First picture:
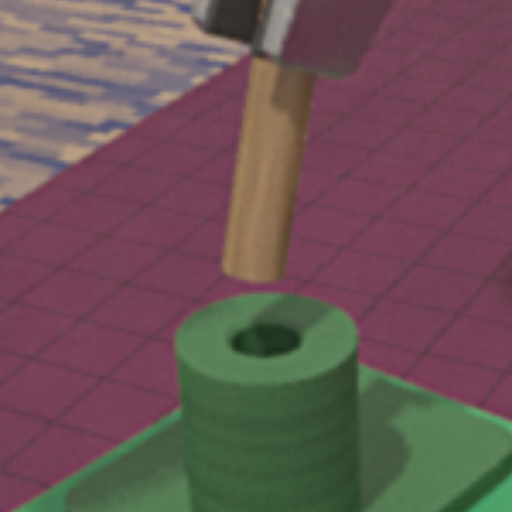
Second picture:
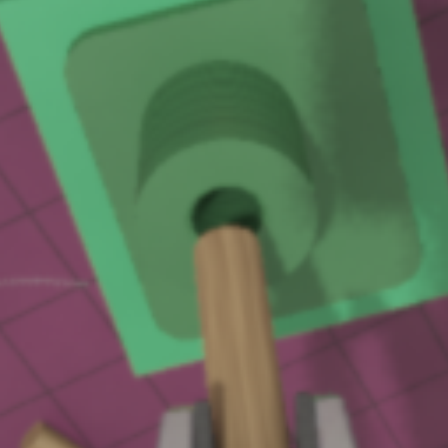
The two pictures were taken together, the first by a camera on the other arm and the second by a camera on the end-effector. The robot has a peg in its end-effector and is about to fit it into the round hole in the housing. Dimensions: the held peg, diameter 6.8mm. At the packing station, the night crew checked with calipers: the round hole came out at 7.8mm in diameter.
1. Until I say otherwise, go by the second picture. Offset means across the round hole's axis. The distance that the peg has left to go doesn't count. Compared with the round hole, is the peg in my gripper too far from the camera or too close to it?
It's too close to the camera.
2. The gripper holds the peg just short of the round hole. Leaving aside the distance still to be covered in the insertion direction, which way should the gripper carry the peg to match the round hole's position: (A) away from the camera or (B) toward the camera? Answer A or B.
A
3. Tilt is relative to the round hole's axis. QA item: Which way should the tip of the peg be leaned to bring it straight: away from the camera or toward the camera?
The tip should be leaned 15° away from the camera.
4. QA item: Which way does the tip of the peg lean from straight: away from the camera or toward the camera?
The tip leans 15° toward the camera.
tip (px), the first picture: (253, 271)
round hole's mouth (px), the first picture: (266, 336)
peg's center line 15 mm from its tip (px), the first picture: (274, 132)
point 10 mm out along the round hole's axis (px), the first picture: (262, 253)
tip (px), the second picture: (227, 250)
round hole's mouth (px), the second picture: (227, 221)
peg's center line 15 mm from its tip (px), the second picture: (242, 367)
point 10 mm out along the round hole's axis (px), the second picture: (231, 270)
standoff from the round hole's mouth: 8.4 mm
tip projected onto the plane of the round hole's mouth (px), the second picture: (224, 209)
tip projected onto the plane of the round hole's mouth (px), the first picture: (256, 341)
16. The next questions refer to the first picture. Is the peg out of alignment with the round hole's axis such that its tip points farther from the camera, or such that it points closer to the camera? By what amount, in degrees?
11 degrees closer
